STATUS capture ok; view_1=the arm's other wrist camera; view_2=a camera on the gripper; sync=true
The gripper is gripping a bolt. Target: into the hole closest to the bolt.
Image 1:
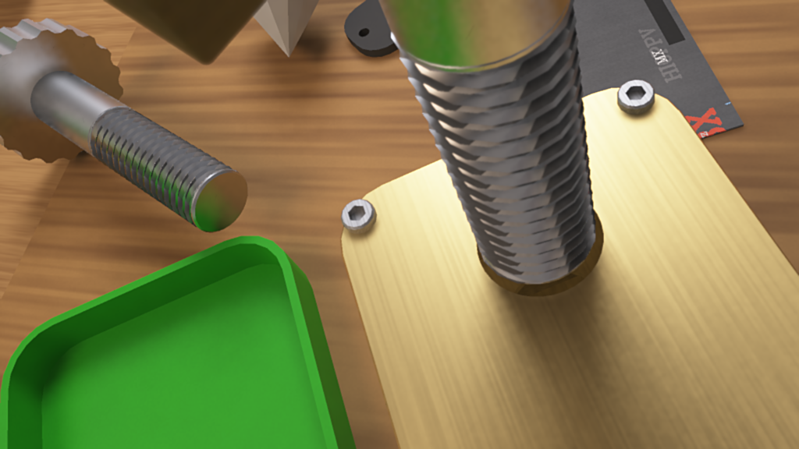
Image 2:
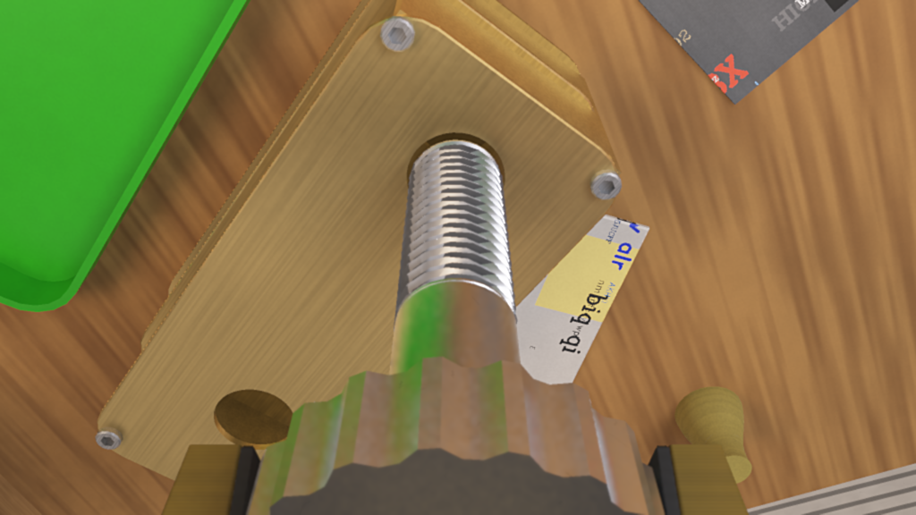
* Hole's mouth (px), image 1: (538, 238)
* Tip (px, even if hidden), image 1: (535, 233)
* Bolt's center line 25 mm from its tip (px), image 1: (514, 148)
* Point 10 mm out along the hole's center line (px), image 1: (530, 209)
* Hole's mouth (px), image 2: (455, 178)
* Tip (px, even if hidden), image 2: (456, 180)
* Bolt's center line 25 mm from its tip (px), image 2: (455, 240)
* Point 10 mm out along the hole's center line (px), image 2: (455, 199)
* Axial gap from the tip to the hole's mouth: 0.0016 m
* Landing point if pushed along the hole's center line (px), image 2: (456, 177)
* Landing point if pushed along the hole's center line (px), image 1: (537, 237)
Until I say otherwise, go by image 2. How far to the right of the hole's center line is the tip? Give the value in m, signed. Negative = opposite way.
+0.0001
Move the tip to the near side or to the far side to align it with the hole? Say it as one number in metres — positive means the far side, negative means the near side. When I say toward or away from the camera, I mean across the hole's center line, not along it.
+0.0003
